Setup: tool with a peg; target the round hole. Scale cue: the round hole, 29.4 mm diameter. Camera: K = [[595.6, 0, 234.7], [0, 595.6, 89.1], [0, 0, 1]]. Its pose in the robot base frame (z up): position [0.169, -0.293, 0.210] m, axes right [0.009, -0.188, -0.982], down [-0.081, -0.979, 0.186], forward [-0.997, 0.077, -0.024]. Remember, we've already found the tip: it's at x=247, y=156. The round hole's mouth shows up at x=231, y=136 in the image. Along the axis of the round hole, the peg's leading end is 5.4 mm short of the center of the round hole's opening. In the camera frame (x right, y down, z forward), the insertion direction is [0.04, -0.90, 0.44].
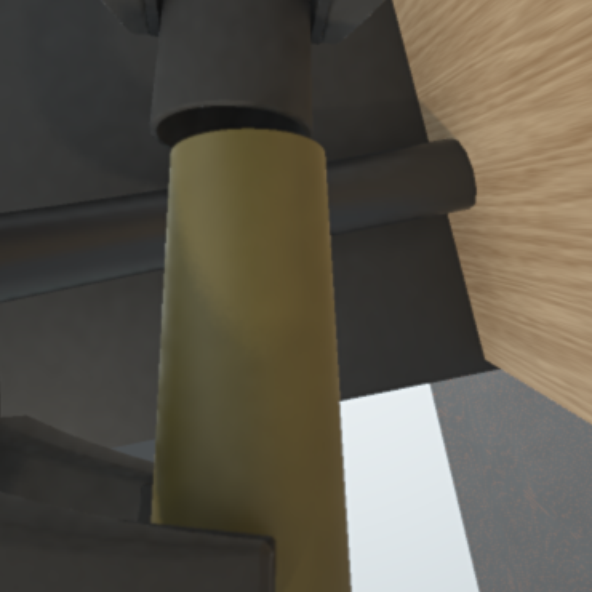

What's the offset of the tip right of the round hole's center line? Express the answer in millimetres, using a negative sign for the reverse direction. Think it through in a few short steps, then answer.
Tip at x=247, y=156, round hole at x=231, y=136
Gap along the axis ≈ 5.4 mm
Pushed straight in, it lands at x=248, y=130
Its miss has a component of 17.2 px right
Scale that way ≈ 5.16 px/mm
Offset = 17.2 / 5.16 = 3.3 mm
Answer: 3.3
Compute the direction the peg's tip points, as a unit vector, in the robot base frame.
[-0.35, 0.92, -0.18]
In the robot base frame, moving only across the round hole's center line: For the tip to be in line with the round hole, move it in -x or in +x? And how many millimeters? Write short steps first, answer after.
Move right ≈ -3.3 mm, along [0.02, -0.22, -0.97]
Move away from the camera ≈ 3.6 mm, along [-0.93, -0.36, 0.07]
x: -3.3 × 0.02 + 3.6 × -0.93 = -3.4 mm
Answer: 3.4 mm -x
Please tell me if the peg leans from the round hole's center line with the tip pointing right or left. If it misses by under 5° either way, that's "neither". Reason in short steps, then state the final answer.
Tip at x=247, y=156
50 mm back along its center line: x=249, y=470
If it were straight, that would be at x=238, y=471
The difference has a component of 10.5 px right
At about 6.61 px/mm, that's 10.5 / 6.61 = 1.6 mm
Its back end leans asin(1.6 / 50) = 2° that way, so its tip points left
Answer: neither
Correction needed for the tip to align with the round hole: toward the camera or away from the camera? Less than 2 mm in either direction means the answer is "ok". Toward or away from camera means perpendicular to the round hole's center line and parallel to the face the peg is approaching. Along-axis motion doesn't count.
away
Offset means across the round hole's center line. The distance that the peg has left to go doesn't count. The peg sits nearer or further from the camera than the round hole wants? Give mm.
Nearer, 3.6 mm.
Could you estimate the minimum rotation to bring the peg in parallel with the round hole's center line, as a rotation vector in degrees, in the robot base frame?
[-2, 0, 1]
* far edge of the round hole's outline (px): x=231, y=160
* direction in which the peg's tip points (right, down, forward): [0.00, -0.91, 0.42]
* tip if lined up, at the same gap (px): x=229, y=162
